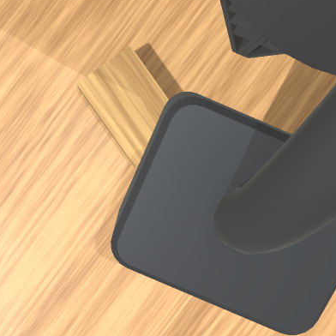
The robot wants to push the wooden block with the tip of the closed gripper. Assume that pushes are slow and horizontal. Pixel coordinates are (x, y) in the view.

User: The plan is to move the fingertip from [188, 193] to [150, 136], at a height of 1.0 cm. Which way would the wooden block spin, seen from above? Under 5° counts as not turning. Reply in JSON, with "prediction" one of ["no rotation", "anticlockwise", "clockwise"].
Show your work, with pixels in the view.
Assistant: In the view, it goes mostly up.
The center of mass is at [132, 108].
The push's line passes through the center of mass.
Pushing up, through the center of mass, slides it with almost no turn.
Answer: {"prediction": "no rotation"}
